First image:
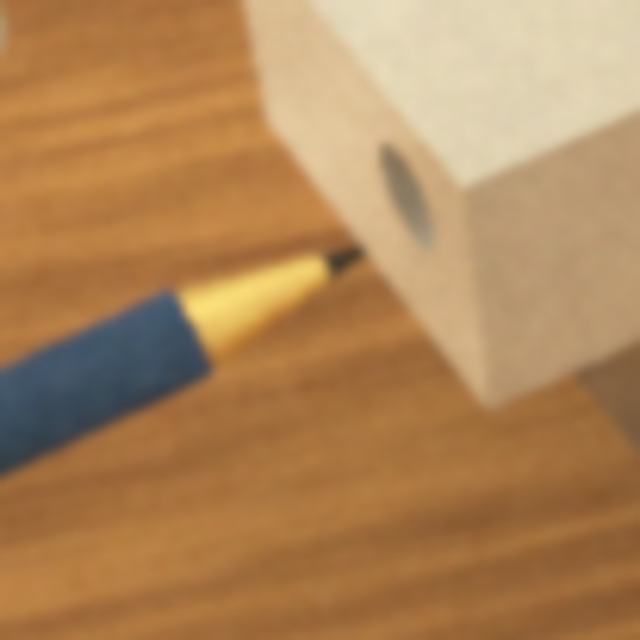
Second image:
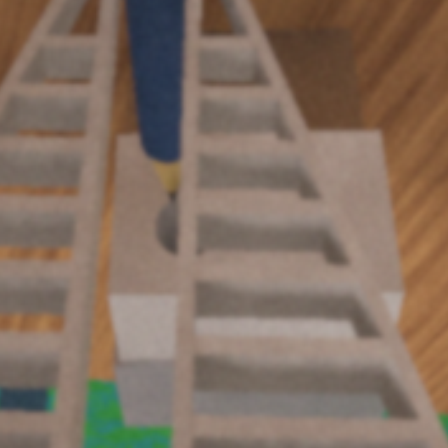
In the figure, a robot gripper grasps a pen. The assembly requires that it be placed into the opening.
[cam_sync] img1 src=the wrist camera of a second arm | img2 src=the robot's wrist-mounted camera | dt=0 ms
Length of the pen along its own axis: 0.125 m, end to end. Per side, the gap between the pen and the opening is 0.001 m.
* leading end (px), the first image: (365, 248)
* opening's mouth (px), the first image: (406, 196)
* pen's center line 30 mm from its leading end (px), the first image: (70, 389)
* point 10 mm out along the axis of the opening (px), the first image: (310, 239)
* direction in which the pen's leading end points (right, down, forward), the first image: [0.86, -0.44, 0.24]
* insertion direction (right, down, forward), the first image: [0.87, -0.42, 0.27]
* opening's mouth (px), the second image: (186, 225)
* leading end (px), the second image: (172, 199)
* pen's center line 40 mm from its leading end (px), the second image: (161, 51)
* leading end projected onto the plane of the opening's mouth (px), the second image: (174, 215)
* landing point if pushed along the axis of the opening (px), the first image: (419, 224)
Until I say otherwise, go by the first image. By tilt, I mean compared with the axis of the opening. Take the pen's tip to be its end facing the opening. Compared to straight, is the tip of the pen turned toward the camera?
Yes
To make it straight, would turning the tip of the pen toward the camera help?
No
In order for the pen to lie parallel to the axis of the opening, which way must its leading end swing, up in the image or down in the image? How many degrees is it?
down, 1°
